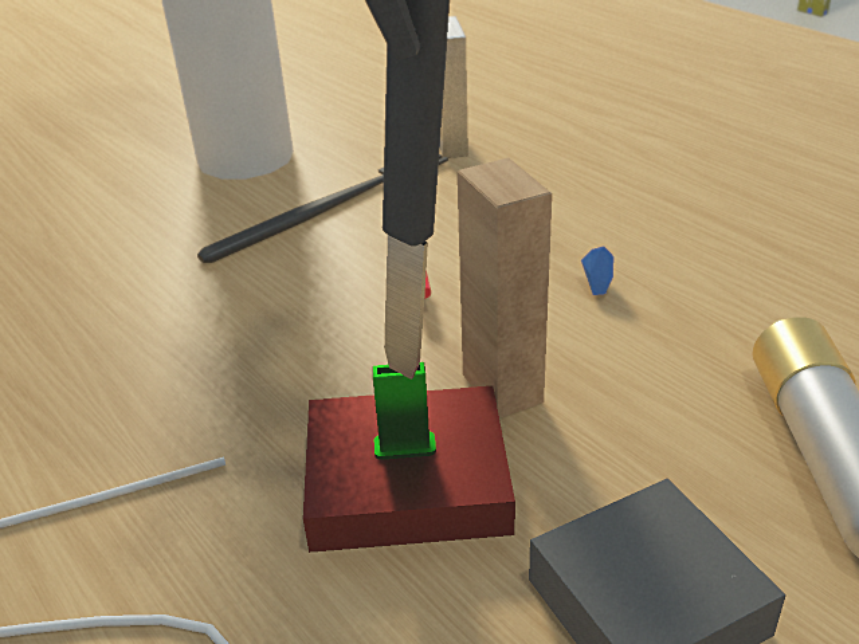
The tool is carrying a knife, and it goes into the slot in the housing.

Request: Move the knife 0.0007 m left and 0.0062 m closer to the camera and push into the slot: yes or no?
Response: No. That move goes the wrong way. Swing the knife's top 5° left and 5° farther from the camera, pivoting on its leading end. Twist it 39° counterclockwise, as seen from its top. Move the knife 0.0007 m left and 0.0062 m farther from the camera. Then guide it straight in.
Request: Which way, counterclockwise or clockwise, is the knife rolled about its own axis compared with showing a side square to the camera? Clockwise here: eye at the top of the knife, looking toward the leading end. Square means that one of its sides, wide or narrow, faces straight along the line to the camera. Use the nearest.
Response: Clockwise
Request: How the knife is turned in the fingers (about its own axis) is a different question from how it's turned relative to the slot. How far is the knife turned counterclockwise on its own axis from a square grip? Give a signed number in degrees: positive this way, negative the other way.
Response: -22
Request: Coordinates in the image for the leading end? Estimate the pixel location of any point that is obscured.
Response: (401, 372)
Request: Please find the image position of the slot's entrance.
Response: (398, 369)
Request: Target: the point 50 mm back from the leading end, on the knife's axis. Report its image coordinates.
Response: (407, 250)
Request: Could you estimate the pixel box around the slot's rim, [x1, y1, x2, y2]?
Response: [377, 364, 420, 374]
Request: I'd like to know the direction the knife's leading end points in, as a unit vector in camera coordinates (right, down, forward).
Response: [-0.05, 0.75, 0.66]
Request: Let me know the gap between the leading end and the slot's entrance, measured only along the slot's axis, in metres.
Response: 0.0036 m
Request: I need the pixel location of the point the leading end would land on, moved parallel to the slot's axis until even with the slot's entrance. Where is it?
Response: (401, 380)
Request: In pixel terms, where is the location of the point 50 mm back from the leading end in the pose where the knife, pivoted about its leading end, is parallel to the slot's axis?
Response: (390, 242)
